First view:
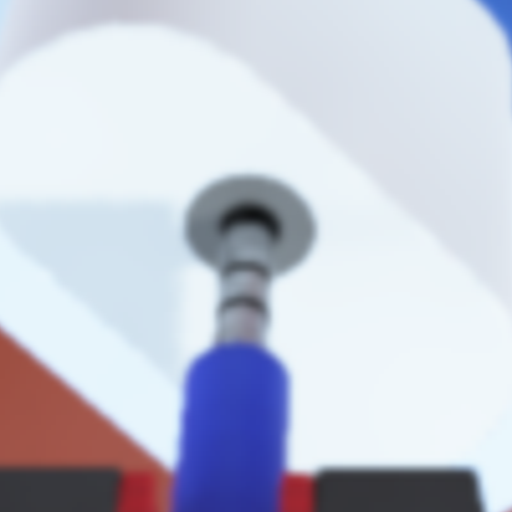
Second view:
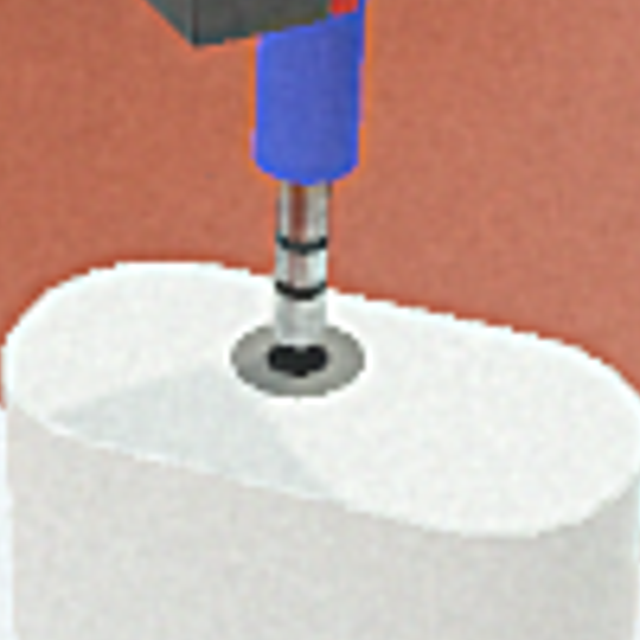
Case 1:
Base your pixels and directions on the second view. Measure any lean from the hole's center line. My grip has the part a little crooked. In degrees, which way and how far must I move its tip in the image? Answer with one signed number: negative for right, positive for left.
-1.9°
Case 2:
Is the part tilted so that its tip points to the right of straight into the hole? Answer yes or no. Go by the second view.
no
